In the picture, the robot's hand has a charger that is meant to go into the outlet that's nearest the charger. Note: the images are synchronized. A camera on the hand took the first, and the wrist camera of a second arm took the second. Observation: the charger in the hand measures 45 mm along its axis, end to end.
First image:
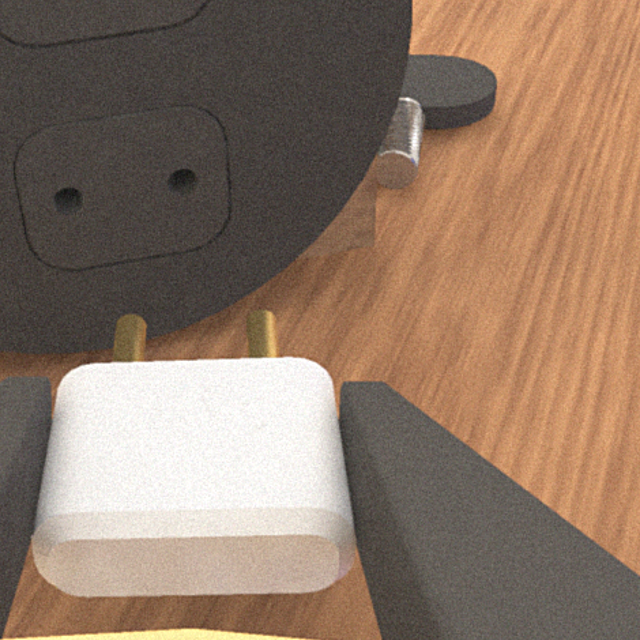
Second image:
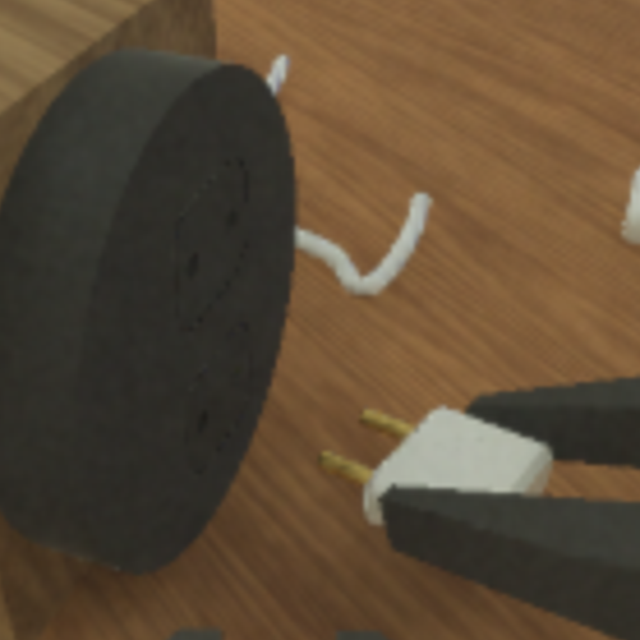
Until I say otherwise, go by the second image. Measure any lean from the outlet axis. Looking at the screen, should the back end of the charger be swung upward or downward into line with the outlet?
upward
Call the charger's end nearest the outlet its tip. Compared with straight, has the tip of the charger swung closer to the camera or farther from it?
farther
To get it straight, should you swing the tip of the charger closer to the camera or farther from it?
closer
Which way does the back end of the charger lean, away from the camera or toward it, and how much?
Toward the camera, 9 degrees.
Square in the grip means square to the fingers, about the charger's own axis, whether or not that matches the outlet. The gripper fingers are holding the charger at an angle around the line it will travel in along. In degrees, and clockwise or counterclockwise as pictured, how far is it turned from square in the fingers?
3 degrees, counterclockwise
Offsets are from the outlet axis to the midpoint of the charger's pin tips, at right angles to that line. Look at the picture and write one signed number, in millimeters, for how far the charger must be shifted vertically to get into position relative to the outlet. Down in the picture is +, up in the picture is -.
-1.5 mm
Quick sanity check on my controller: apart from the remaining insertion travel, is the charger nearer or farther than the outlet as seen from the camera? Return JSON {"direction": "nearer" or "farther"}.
{"direction": "farther"}
